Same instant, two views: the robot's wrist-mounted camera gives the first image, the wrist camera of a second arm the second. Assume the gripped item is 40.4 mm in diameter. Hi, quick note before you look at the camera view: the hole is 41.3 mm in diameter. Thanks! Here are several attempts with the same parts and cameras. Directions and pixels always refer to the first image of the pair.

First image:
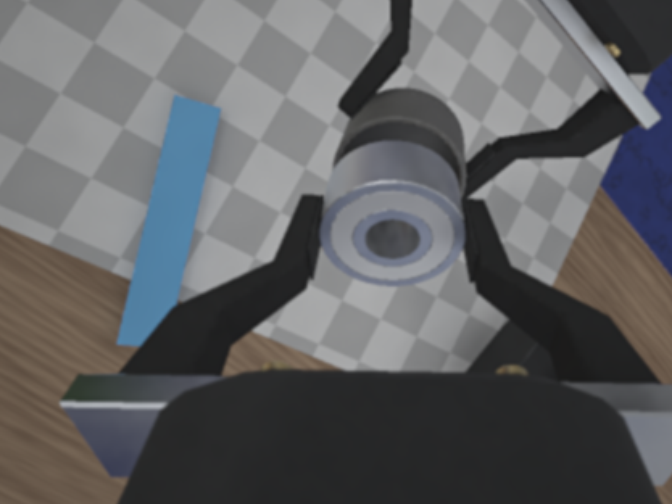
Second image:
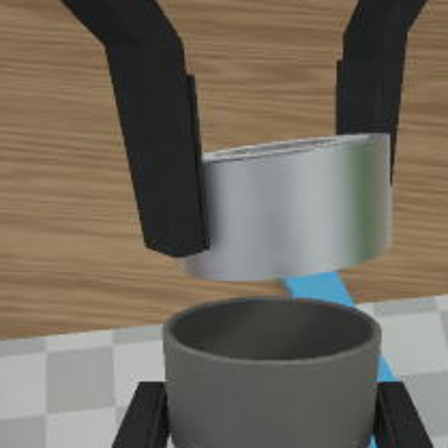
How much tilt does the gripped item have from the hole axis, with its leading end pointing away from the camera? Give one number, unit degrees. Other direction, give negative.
-4
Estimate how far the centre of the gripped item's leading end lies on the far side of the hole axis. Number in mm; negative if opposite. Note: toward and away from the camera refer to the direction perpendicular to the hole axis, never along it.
-3
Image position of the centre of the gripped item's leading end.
[392, 197]
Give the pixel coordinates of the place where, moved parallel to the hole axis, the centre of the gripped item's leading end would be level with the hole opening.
[397, 171]
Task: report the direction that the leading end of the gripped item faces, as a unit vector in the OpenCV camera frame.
[0.00, -0.67, 0.74]

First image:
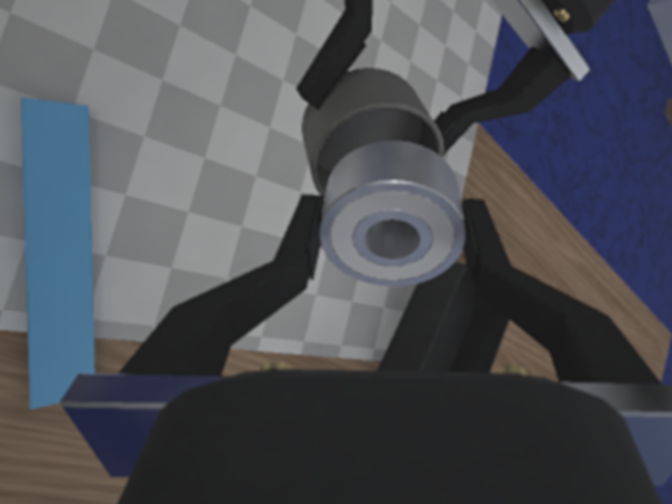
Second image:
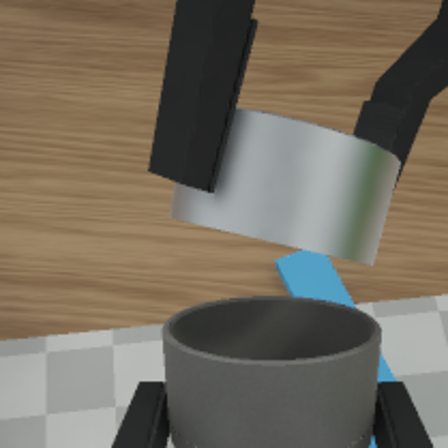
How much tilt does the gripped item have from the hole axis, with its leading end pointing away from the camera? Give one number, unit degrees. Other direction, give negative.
7
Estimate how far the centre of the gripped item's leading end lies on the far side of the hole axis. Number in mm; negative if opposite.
0
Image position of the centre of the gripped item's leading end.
[392, 197]
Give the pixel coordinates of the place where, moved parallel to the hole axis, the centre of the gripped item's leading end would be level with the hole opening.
[379, 165]
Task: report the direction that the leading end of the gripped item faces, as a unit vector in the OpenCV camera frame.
[0.00, -0.67, 0.74]
